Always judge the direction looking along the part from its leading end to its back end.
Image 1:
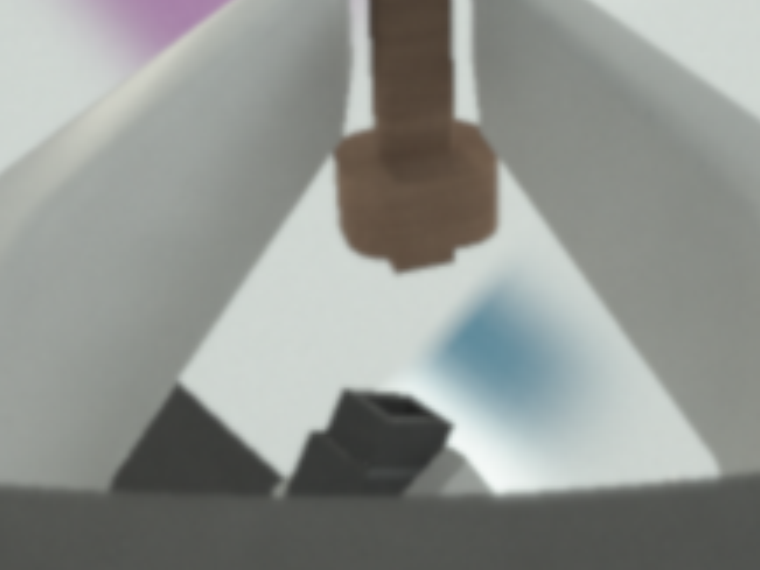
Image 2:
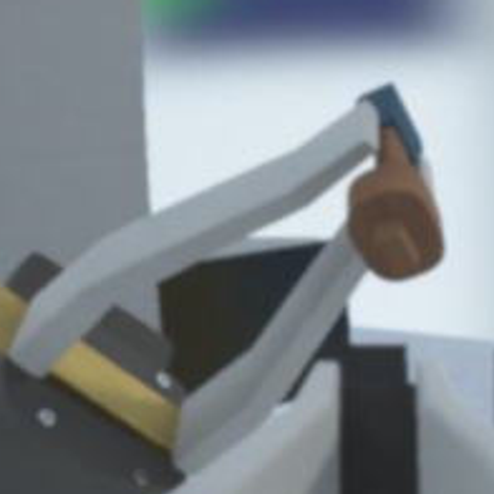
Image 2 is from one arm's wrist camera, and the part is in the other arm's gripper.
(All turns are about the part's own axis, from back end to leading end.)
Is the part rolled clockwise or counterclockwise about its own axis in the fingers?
clockwise

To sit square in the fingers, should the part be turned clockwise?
no
